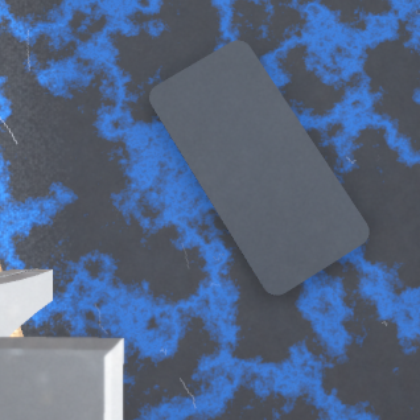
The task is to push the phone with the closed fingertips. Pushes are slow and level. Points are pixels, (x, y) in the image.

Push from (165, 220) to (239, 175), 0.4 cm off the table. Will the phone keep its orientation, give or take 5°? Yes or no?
Yes
